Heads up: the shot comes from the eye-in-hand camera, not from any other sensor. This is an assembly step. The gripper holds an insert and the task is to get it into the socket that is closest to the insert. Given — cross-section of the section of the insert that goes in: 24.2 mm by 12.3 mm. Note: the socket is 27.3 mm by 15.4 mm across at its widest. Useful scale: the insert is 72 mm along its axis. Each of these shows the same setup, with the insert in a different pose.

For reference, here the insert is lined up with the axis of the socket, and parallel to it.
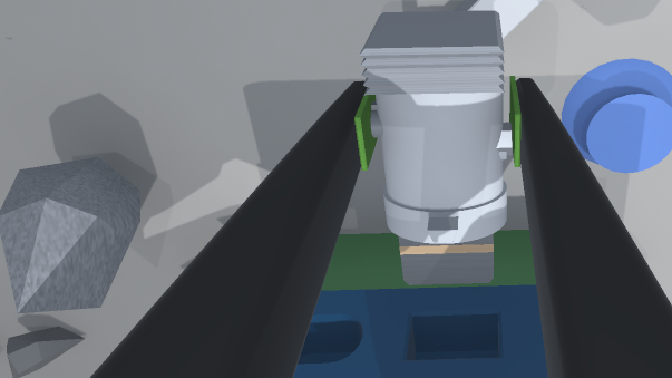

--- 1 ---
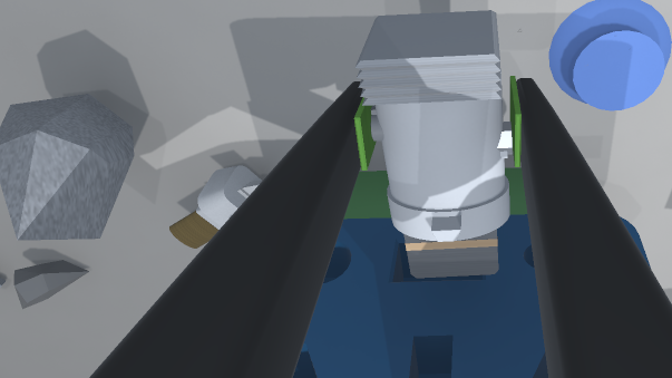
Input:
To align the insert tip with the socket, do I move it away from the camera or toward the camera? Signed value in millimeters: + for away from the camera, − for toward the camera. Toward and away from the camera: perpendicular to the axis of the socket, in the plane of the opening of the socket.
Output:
+11.0
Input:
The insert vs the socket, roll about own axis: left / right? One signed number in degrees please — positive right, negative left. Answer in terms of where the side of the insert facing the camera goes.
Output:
0
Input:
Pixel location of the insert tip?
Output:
(456, 260)
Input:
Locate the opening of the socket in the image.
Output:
(438, 258)
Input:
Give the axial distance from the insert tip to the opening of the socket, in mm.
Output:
10.8 mm
